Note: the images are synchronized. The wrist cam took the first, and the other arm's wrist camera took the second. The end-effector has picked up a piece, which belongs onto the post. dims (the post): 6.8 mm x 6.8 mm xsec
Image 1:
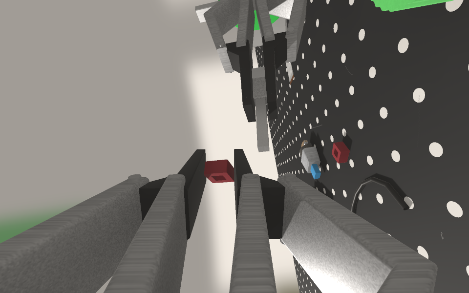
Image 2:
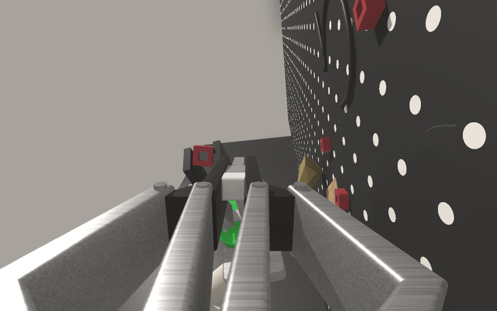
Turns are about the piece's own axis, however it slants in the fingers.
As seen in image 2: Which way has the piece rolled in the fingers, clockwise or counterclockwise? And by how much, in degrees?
Clockwise, 19°

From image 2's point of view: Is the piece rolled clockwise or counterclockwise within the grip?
Clockwise

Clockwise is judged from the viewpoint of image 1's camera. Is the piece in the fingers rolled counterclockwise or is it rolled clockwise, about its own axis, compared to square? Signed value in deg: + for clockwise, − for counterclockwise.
-19
